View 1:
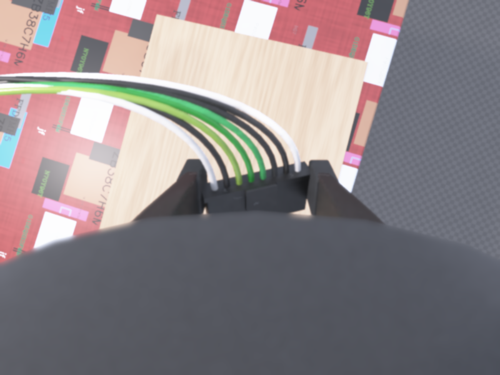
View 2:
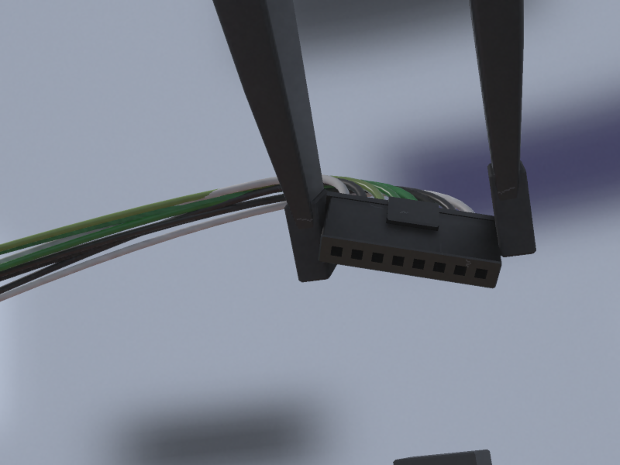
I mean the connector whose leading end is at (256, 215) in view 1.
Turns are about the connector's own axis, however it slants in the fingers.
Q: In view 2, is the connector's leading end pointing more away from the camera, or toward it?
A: toward
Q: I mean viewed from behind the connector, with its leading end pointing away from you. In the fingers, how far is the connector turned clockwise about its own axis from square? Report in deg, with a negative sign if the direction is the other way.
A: -19
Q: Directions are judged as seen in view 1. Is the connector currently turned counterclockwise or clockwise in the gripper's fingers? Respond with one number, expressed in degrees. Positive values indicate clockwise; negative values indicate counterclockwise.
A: -19
